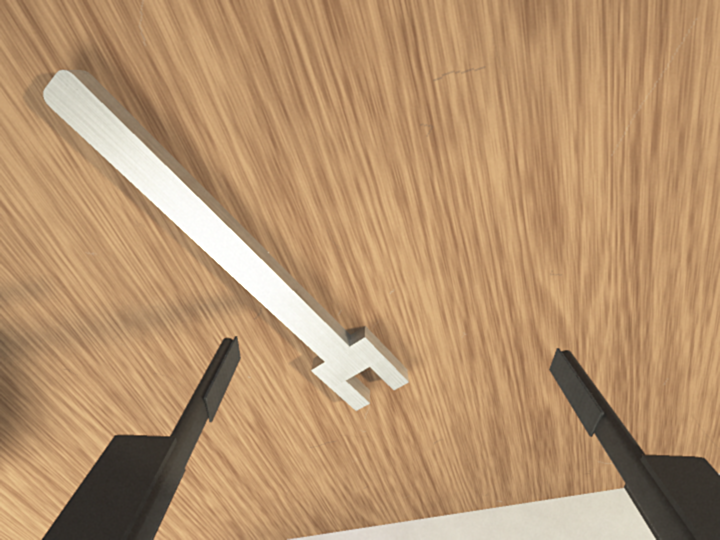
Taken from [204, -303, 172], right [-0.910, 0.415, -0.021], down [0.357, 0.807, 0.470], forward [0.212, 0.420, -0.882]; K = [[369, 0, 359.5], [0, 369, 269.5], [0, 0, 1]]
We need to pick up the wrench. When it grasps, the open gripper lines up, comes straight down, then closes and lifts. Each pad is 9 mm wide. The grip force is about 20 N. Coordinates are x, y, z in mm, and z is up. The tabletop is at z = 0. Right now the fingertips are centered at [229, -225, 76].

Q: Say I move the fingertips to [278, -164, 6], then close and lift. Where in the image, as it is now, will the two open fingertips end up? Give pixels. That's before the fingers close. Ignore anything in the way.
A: [263, 369] and [436, 375]

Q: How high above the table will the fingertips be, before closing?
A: 6 mm

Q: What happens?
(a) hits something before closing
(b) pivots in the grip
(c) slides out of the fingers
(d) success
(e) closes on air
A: b
